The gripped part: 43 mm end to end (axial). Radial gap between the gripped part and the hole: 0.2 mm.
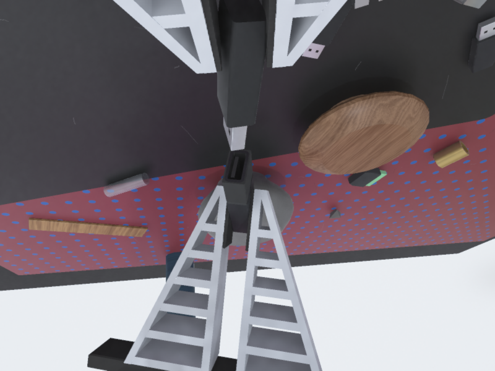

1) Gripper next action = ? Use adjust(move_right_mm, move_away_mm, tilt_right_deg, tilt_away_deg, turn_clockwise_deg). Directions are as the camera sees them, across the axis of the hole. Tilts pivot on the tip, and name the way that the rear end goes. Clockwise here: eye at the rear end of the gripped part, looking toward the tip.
adjust(-0.2, -1.7, -8, 3, 24)

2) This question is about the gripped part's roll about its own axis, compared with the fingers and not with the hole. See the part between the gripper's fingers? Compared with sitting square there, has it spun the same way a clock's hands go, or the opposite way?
It has spun the opposite way to a clock's hands, by 12°.

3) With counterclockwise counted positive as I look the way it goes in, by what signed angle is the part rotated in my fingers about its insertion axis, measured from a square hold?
12°

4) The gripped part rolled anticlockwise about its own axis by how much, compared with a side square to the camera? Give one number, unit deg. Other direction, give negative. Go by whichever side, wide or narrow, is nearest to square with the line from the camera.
17
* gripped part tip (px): (233, 136)
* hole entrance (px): (237, 165)
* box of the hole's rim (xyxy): [227, 152, 246, 180]
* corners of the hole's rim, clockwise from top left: (233, 152), (246, 153), (240, 180), (227, 179)
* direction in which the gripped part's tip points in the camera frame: [-0.09, 0.54, 0.84]
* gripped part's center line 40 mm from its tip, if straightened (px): (216, 15)
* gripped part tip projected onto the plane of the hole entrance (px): (237, 162)
